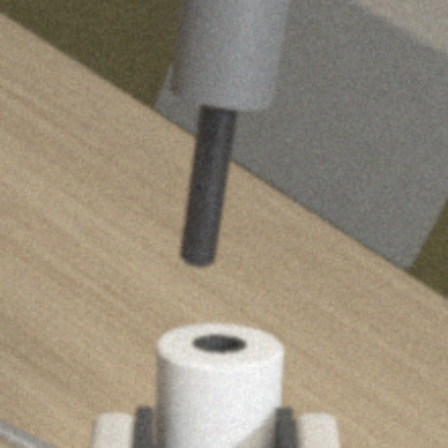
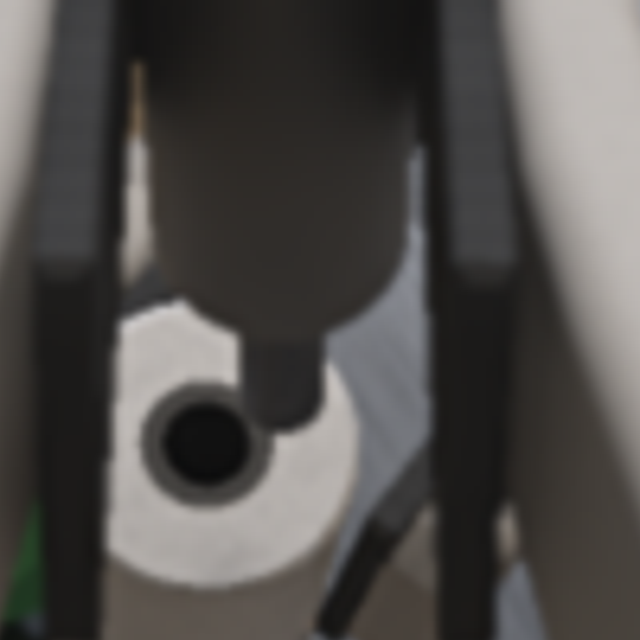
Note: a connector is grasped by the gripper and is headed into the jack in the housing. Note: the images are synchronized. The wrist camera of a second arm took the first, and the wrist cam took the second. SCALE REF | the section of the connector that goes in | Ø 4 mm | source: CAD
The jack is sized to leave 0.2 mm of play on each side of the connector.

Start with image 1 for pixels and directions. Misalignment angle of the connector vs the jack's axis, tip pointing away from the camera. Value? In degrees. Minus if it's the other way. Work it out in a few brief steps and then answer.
If it were straight, the connector would be seen about 73° from end-on
It's seen about 72° from end-on
Its rear end leans 73 - 72 = 1° towards the camera, so its tip points away from the camera
So: 1

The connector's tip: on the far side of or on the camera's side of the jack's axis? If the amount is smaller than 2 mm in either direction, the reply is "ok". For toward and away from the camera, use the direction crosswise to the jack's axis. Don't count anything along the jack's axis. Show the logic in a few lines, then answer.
Image 1: tip at [196, 263], jack at [219, 344]
Image 2: tip at [282, 399], jack at [206, 444]
Let g be the gap along the axis, d the offset away from image 1's camera, and s the offset to the right in image 1
s ≈ -2.9 mm
In image 1 it looks 8.7 mm out along the axis: 0.94 g + 0.34 d = 8.7
In image 2 it looks 2.6 mm out along the axis: 0.31 g - 0.85 d + 0.43 s = 2.6
Solving: g = 9.6 mm, d = -1.0 mm
So: ok

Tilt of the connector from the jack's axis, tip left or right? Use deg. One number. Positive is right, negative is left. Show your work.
Tip at [196, 263]
20 mm back along its center line: [223, 76]
If it were straight, that would be at [201, 73]
The difference has a component of 21.9 px right
At about 9.74 px/mm, that's 21.9 / 9.74 = 2.2 mm
Its rear end leans asin(2.2 / 20) = 6° that way, so its tip points left
So: -6
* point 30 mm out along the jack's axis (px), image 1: [230, 68]
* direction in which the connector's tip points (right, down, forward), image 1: [-0.15, 0.86, 0.49]
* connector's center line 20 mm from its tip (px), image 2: [279, 201]
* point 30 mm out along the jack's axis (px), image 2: [244, 216]
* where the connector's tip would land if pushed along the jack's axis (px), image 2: [268, 463]
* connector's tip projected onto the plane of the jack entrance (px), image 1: [194, 346]
